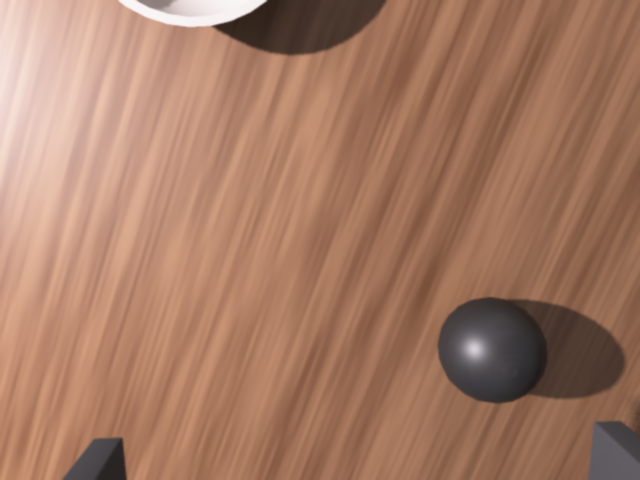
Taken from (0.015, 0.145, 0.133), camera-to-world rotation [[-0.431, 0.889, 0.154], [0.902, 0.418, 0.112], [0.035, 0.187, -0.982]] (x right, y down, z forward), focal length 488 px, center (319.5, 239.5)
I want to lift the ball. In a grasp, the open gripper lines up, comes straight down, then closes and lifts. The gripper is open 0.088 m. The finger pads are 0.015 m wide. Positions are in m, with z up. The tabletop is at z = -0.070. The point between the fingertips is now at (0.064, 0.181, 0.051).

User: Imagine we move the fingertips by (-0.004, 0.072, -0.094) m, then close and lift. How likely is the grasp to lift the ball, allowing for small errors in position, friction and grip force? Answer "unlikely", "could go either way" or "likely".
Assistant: could go either way
